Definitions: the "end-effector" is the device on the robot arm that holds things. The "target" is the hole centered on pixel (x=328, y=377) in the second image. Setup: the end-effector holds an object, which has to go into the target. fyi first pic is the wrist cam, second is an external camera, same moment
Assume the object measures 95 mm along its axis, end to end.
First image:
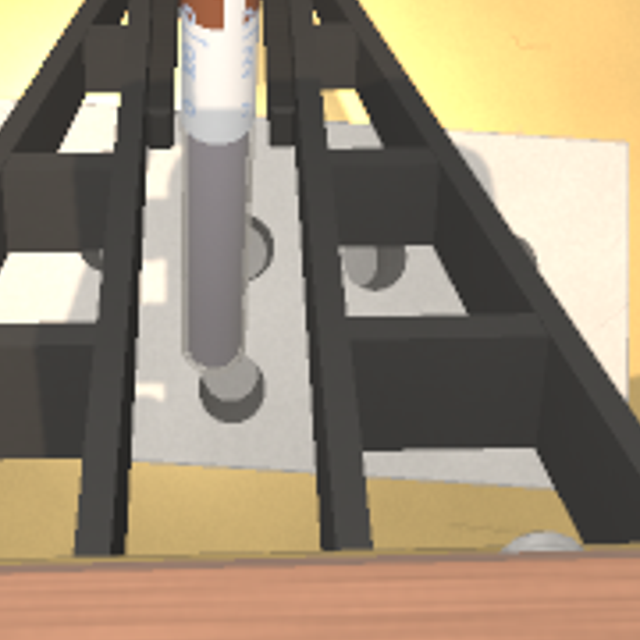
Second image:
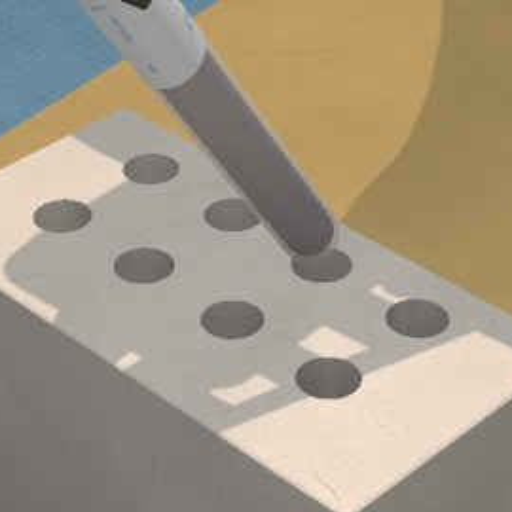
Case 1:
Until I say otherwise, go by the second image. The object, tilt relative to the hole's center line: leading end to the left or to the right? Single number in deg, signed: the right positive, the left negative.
+21
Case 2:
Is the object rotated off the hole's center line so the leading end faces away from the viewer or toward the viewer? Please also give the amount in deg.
Away, 29°
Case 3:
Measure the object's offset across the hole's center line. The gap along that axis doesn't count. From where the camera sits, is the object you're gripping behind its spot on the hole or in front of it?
Behind
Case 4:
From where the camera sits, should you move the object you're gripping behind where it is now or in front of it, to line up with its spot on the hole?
In front
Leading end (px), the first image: x=213, y=349
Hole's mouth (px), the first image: x=109, y=238
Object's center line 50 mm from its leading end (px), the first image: x=218, y=96
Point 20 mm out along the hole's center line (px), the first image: x=98, y=234
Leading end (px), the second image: x=313, y=237
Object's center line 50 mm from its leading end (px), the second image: x=160, y=40
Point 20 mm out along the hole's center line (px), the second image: x=334, y=254
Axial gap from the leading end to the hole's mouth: 9 mm
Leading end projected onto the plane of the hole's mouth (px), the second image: x=312, y=287
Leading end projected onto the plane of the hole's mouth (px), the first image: x=213, y=346
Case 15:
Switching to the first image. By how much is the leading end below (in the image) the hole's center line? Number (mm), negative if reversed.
+14
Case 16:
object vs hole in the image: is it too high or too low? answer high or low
low
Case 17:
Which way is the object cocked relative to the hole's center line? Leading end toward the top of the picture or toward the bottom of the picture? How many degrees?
Down, 35°
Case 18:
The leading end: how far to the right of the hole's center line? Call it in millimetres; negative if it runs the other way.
+15
